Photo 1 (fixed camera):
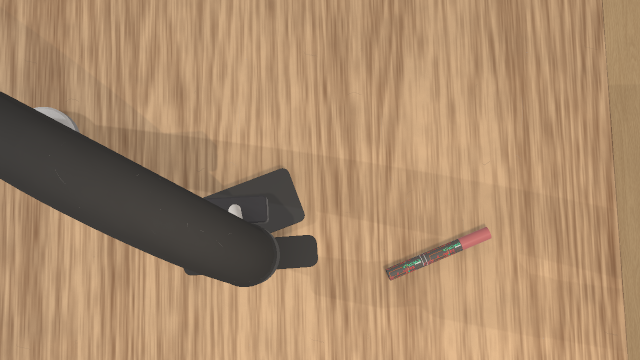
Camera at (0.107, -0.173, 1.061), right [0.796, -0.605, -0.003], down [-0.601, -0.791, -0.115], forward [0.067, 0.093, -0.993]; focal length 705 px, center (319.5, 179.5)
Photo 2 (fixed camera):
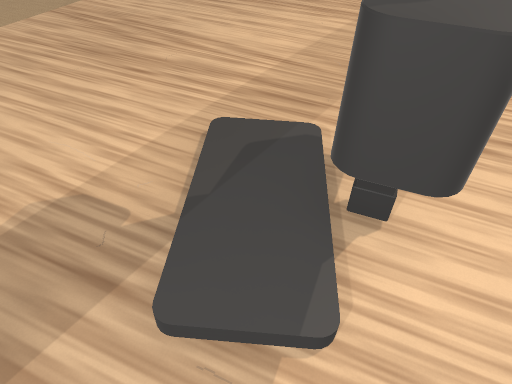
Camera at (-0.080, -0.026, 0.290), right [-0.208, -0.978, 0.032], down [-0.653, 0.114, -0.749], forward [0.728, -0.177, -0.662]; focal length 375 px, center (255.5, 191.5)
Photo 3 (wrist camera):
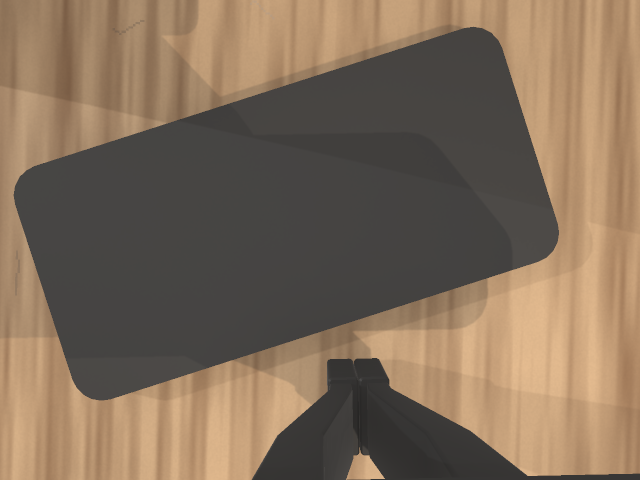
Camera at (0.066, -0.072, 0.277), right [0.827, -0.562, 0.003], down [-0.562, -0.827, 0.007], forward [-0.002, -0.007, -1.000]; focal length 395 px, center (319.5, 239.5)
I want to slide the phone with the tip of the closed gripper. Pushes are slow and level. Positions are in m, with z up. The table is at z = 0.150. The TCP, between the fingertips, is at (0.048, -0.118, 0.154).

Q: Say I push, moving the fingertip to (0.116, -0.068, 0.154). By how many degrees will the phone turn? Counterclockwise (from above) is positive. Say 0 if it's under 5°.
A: 33
